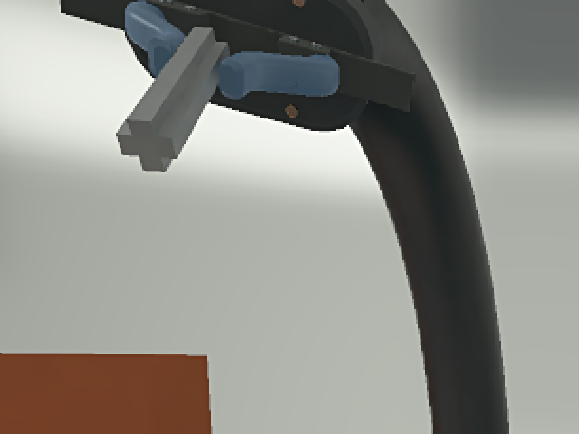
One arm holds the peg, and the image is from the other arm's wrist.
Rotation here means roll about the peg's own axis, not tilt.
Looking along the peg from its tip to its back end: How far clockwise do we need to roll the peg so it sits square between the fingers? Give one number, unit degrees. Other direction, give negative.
+10

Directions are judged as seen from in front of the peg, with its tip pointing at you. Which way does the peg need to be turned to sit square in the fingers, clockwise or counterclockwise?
clockwise

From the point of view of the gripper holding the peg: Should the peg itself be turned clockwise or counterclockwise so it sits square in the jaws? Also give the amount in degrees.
counterclockwise, 10°

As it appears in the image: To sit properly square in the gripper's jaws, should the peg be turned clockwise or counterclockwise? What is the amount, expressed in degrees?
clockwise, 10°
